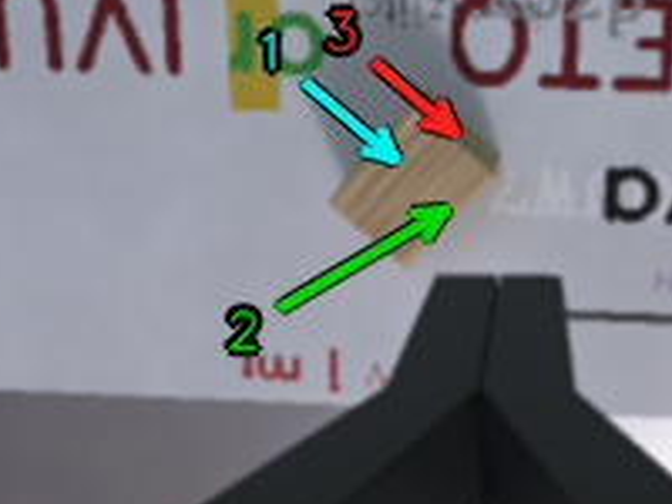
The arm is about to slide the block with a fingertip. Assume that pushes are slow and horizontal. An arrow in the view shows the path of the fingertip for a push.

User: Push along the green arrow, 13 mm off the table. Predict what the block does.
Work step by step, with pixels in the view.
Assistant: The push goes from [282, 306] to [443, 211].
In the view, it goes mostly right.
The center of mass is at [416, 177]. Projected to the push's height, it's at [415, 181].
The push's line passes below the center of mass.
Pushing right, below the center of mass, turns it counterclockwise.
Answer: It slides, and turns counterclockwise by about 40° (seen from above).
